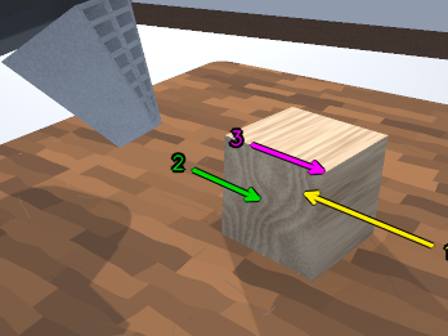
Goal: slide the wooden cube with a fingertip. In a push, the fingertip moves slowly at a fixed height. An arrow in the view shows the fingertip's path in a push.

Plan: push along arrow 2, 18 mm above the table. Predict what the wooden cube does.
It slides, and turns counterclockwise by about 10° (seen from above).
